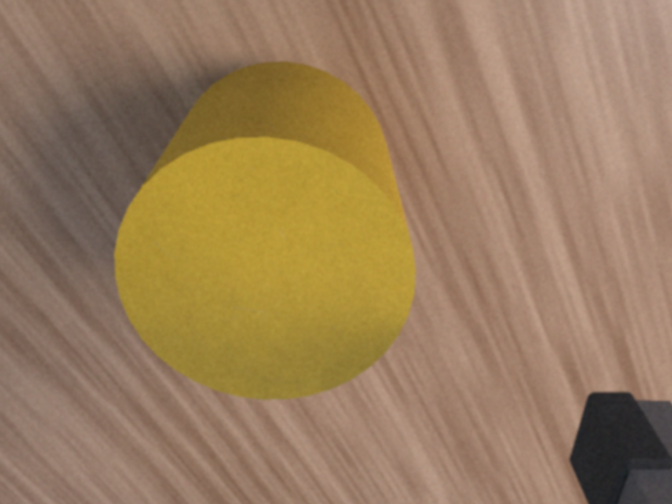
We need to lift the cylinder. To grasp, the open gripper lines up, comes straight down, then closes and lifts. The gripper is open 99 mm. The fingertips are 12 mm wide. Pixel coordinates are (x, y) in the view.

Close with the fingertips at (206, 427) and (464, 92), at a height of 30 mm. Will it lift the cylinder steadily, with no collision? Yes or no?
Yes
